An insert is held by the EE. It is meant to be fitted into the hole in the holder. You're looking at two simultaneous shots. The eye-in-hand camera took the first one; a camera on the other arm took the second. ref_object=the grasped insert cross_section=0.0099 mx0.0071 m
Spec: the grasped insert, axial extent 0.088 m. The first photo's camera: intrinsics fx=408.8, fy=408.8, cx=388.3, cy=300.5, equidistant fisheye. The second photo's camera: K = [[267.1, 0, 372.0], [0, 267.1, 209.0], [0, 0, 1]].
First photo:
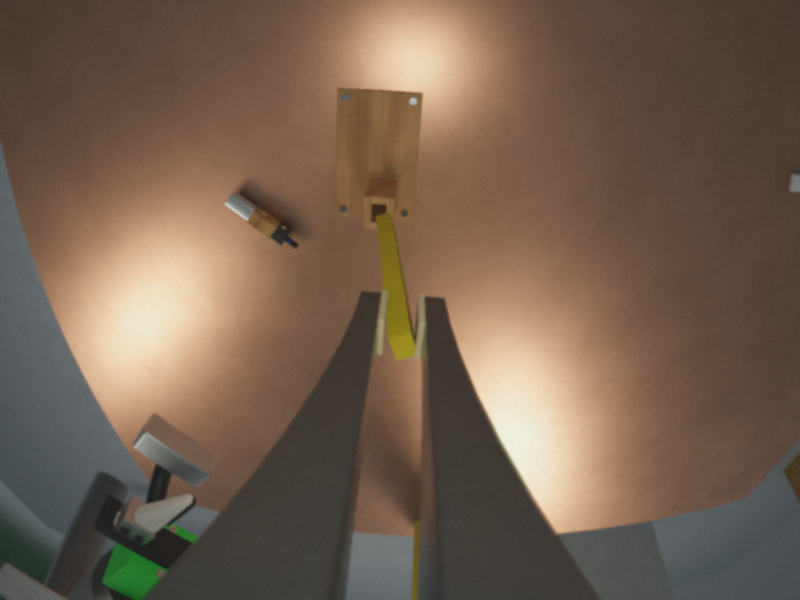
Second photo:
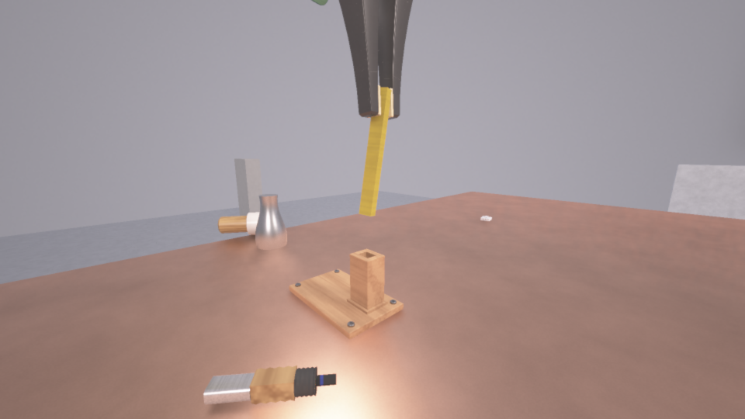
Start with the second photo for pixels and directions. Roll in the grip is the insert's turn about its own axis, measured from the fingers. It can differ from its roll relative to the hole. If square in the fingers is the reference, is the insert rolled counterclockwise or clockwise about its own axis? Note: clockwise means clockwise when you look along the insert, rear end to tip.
counterclockwise

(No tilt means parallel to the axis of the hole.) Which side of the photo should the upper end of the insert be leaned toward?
The left.

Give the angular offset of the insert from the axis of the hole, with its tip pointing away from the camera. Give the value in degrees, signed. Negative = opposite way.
-3

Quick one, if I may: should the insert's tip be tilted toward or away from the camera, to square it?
Away

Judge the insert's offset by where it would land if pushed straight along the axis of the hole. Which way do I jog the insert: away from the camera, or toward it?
toward

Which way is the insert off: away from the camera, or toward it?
away

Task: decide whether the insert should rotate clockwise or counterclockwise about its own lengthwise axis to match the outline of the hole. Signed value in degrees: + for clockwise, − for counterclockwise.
19
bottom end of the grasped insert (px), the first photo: (385, 222)
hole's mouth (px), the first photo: (378, 213)
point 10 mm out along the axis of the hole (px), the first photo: (377, 220)
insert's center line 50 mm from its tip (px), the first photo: (393, 279)
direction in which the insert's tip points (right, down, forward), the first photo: [-0.07, -0.59, 0.80]
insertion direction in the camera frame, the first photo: [0.06, -0.55, 0.83]
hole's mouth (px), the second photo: (367, 254)
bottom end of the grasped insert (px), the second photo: (367, 214)
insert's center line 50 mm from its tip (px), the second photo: (375, 145)
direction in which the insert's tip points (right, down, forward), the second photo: [-0.13, 0.98, 0.14]
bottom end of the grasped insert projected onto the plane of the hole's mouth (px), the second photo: (367, 250)
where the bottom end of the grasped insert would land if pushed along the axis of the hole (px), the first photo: (389, 203)
